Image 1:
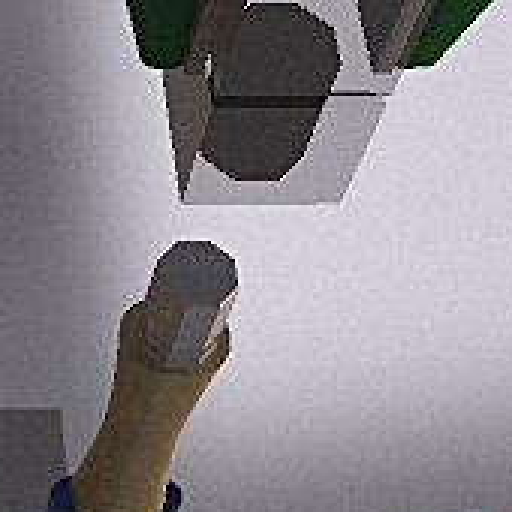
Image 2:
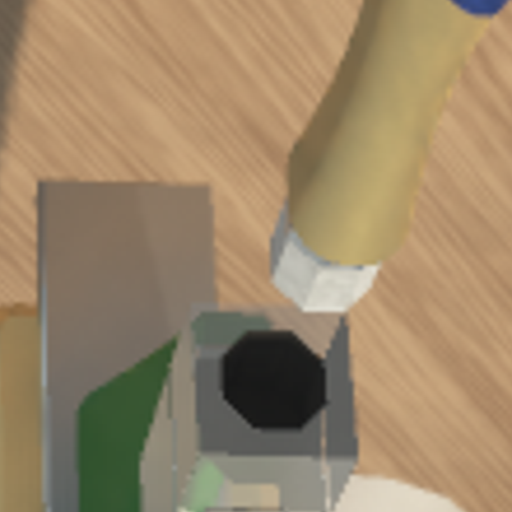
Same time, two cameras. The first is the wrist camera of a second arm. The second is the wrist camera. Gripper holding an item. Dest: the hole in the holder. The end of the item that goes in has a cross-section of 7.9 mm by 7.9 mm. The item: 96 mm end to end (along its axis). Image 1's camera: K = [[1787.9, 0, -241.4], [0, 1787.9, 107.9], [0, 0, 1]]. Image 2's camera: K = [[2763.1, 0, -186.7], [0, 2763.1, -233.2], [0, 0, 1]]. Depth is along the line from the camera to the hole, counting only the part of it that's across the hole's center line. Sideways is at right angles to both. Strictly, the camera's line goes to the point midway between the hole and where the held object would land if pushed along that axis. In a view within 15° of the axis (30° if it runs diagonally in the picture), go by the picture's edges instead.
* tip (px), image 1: (198, 272)
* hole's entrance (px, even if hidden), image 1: (248, 137)
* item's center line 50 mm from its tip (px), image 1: (124, 472)
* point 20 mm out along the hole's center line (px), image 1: (206, 250)
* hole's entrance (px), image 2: (273, 379)
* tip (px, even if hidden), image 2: (318, 266)
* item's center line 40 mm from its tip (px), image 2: (415, 28)
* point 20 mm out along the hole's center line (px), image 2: (310, 288)
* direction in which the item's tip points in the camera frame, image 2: [-0.01, 0.55, 0.83]
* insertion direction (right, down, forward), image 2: [-0.01, 0.55, 0.83]
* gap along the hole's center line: 0.0244 m
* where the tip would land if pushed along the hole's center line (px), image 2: (273, 379)
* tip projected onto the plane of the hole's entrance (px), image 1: (248, 137)
